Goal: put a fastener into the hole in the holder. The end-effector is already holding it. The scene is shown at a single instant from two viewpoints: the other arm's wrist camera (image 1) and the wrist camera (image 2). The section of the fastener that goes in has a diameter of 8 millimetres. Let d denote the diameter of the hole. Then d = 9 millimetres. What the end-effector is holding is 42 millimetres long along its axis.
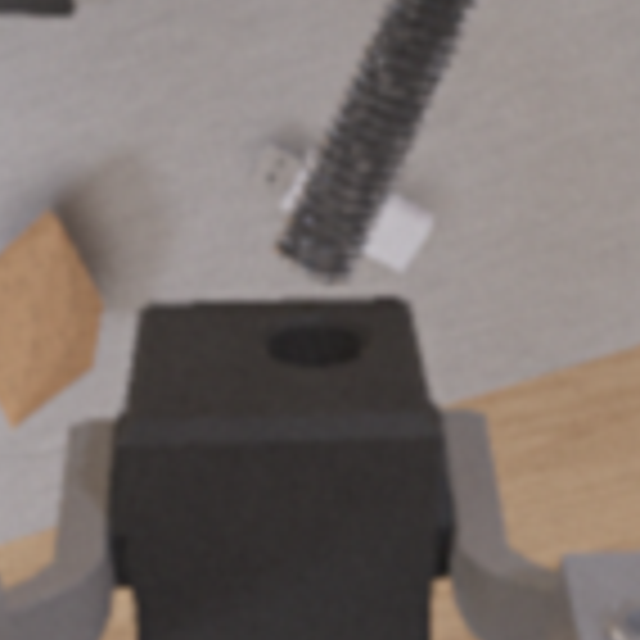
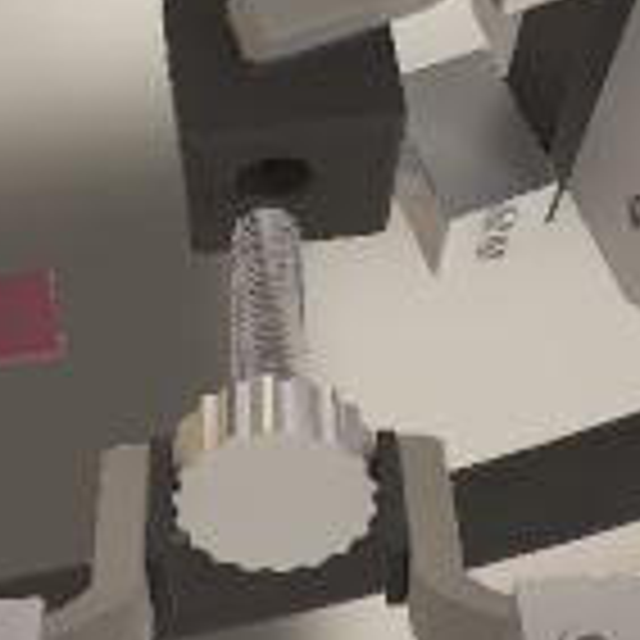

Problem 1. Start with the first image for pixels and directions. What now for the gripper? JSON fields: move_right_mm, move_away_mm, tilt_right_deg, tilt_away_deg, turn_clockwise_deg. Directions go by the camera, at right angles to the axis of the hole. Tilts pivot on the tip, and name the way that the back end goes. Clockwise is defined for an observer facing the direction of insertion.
{"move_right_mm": 0.4, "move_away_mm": -1.9, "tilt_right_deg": -25, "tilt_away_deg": -7, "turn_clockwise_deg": 0}
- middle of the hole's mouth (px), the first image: (315, 339)
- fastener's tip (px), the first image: (310, 266)
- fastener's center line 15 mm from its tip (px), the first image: (382, 110)
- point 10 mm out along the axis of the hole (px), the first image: (314, 235)
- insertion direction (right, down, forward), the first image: [0.00, 0.86, 0.51]
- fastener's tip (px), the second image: (265, 234)
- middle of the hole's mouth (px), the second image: (274, 182)
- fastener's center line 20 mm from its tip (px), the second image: (270, 349)
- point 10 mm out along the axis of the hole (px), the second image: (286, 259)
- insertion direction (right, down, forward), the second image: [-0.15, -0.93, 0.34]
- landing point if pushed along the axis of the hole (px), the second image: (258, 185)
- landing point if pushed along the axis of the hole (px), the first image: (310, 330)

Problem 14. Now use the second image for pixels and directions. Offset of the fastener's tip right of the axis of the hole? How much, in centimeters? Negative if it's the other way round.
-0.19

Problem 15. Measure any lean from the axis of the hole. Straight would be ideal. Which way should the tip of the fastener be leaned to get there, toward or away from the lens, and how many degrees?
Toward the lens, 26°

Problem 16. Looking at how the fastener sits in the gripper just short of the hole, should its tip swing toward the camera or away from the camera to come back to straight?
Its tip should swing 26° toward the camera.
